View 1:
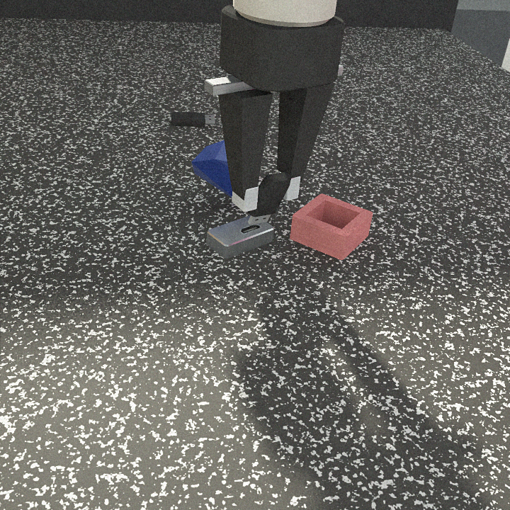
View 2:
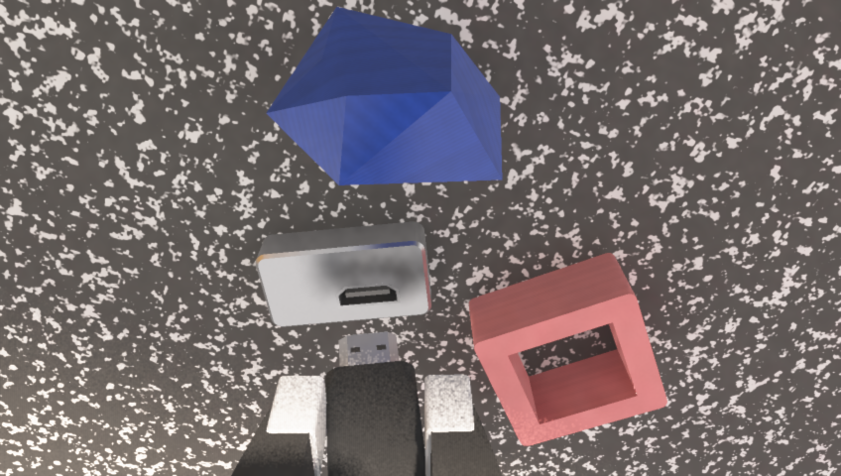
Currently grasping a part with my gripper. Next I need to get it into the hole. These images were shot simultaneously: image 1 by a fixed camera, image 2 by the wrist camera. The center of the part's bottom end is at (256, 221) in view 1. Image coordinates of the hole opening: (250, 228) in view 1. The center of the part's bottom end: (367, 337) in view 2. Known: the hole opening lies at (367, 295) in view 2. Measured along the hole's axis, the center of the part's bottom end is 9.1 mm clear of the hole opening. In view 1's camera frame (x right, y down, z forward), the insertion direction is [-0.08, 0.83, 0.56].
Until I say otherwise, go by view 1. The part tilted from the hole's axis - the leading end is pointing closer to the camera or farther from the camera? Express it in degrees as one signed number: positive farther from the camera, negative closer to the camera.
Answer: +12

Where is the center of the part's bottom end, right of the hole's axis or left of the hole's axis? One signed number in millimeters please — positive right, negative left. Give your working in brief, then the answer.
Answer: Leading end at (256, 221), hole at (250, 228)
Gap along the axis ≈ 9.1 mm
Pushed straight in, it lands at (255, 233)
Its miss has a component of 5.9 px right
Scale that way ≈ 1.52 px/mm
Offset = 5.9 / 1.52 = 3.9 mm
Final answer: +3.9

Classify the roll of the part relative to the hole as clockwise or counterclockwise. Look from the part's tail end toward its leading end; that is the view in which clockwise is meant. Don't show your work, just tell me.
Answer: clockwise

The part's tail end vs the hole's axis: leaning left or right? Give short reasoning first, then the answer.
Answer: Leading end at (256, 221)
30 mm back along its center line: (273, 187)
If it were straight, that would be at (260, 179)
The difference has a component of 13.5 px right
At about 1.62 px/mm, that's 13.5 / 1.62 = 8.3 mm
Its tail end leans asin(8.3 / 30) = 16° that way, so its leading end points left
Final answer: right

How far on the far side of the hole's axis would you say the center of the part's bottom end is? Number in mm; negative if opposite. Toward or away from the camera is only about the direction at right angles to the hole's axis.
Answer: -4.7

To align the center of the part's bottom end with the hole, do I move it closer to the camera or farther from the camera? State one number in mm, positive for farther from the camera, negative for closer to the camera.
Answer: +4.7
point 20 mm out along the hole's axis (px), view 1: (252, 202)
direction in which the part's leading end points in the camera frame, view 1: [-0.34, 0.64, 0.69]
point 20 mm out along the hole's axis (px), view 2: (362, 348)
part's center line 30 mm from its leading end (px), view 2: (376, 460)
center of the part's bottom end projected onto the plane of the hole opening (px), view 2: (369, 314)

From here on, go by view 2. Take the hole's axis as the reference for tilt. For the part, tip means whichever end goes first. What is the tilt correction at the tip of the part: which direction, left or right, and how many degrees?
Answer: Right, 8°

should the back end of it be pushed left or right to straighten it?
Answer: left
